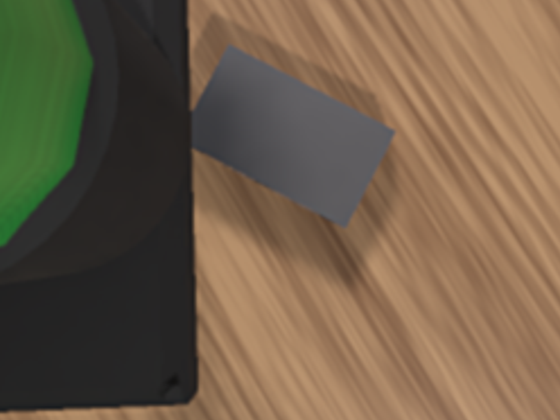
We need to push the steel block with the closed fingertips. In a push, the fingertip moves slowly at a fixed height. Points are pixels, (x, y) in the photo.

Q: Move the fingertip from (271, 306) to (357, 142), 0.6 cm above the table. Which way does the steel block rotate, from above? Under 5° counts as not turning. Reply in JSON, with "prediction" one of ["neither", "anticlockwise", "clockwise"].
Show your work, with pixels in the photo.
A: In the photo, it goes mostly up.
The center of mass is at (287, 138).
The push's line passes right of the center of mass.
Pushing up, right of the center of mass, turns it counterclockwise.
Answer: {"prediction": "anticlockwise"}
